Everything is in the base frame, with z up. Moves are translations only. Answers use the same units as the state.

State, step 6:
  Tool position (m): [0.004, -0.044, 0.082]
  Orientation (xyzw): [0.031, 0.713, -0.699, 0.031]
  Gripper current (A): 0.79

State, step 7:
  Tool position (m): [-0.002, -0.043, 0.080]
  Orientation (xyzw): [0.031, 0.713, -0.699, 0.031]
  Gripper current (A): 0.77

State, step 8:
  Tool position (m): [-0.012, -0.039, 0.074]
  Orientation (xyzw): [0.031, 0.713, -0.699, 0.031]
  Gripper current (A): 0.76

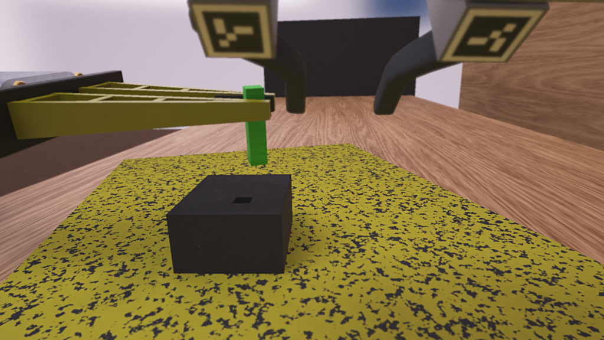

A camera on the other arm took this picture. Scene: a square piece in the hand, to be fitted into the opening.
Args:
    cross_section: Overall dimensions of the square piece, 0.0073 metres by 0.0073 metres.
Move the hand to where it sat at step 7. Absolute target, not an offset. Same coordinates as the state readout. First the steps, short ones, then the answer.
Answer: Now at [-0.012, -0.039, 0.074]
Move by [0.010, -0.004, 0.006]
x: -0.012 + 0.010 = -0.002
y: -0.039 - 0.004 = -0.043
z: 0.074 + 0.006 = 0.080
Answer: [-0.002, -0.043, 0.080]
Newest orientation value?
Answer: [0.031, 0.713, -0.699, 0.031]
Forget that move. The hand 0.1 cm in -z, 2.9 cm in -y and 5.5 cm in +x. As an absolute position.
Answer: [0.043, -0.068, 0.073]
